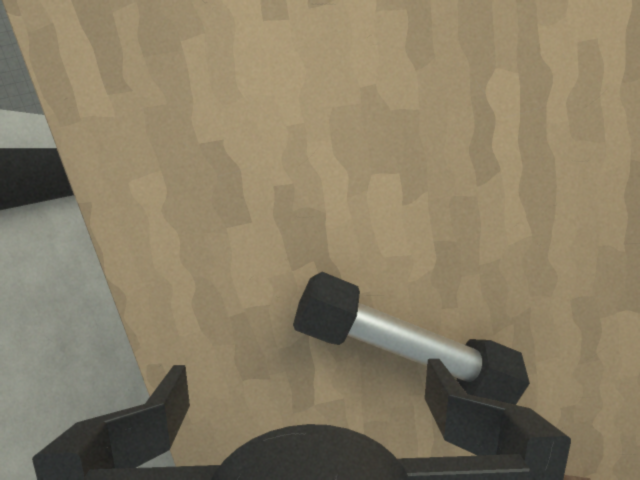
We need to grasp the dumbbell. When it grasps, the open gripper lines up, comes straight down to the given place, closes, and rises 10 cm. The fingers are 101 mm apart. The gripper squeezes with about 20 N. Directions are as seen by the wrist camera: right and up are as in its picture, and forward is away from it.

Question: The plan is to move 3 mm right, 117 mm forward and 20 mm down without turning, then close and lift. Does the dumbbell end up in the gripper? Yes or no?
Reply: No

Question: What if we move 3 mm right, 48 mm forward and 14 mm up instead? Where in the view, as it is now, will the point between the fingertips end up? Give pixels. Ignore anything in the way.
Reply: (317, 323)

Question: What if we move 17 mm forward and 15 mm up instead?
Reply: (309, 336)

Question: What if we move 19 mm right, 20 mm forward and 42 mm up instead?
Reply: (348, 278)

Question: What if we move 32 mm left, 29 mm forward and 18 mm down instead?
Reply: (246, 396)

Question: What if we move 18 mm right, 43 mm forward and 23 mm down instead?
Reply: (344, 392)

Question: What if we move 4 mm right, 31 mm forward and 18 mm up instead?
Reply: (317, 323)

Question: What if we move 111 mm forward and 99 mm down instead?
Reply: (313, 457)

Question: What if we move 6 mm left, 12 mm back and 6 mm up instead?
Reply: (293, 380)
